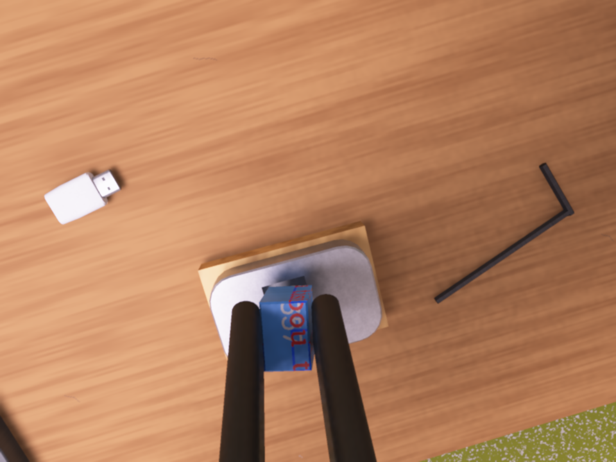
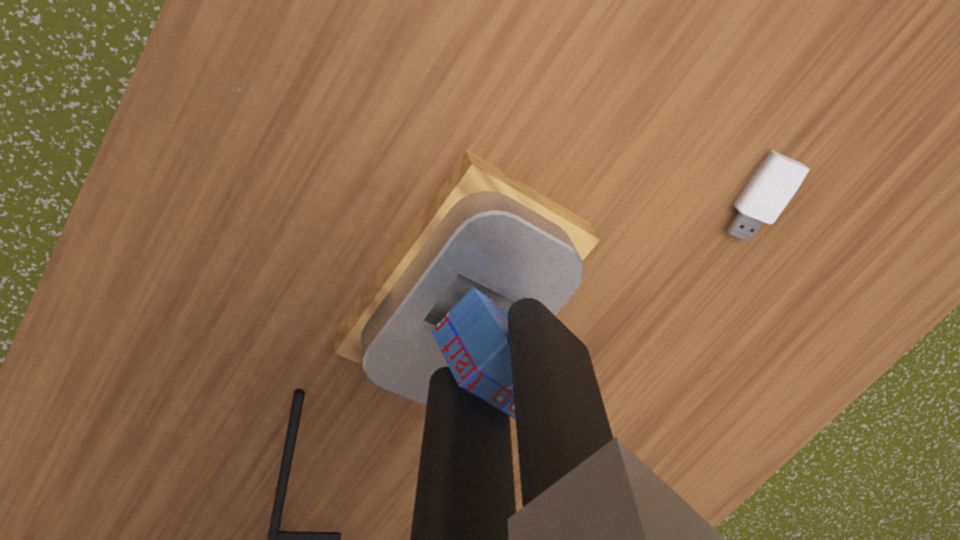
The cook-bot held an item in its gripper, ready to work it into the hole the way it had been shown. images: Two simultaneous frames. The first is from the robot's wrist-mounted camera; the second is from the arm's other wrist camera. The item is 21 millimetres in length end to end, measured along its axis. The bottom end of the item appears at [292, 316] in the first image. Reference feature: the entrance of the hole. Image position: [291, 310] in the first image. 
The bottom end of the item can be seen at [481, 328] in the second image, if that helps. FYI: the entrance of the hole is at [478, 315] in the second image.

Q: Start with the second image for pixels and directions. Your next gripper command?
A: Swing the item's rear end 9.9° left, pivoting on its leading end. Turn it 11.0° counterclockwise, as seen from its rear end. Then slide it straight in.
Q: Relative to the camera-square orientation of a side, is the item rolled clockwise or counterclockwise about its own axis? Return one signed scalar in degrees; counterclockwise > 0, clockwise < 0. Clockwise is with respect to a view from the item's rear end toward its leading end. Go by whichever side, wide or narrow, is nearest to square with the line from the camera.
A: 18.4
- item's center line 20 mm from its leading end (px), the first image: [285, 335]
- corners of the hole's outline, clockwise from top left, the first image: [261, 287], [304, 275], [320, 333], [278, 345]
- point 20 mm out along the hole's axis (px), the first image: [293, 334]
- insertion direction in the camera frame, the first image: [-0.07, -0.21, 0.97]
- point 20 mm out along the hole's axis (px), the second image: [494, 369]
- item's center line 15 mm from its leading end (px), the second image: [504, 367]
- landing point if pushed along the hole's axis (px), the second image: [477, 315]
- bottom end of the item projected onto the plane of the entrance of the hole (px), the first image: [291, 311]
